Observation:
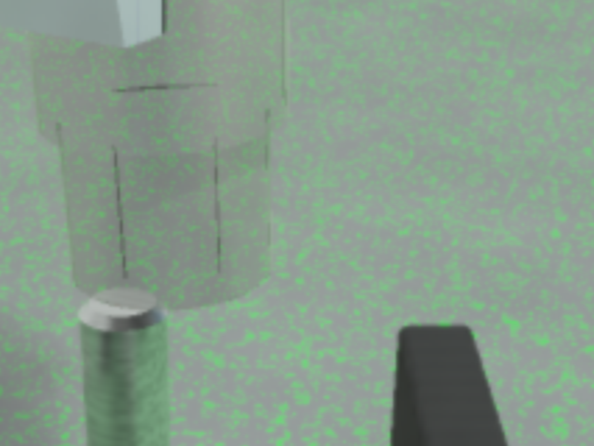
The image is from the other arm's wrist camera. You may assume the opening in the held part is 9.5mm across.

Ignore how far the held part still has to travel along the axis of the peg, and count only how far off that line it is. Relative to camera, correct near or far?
Far
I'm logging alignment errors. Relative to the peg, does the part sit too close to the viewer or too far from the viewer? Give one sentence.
It sits too close to the viewer.
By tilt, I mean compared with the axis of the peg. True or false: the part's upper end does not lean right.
true
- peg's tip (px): [122, 301]
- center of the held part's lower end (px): [172, 270]
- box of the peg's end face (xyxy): [89, 287, 156, 316]
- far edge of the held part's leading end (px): [169, 234]
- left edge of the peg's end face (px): [89, 302]
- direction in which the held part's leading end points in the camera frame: [0.05, 0.85, 0.52]
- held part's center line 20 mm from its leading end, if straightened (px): [168, 62]
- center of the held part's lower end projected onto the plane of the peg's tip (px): [173, 317]
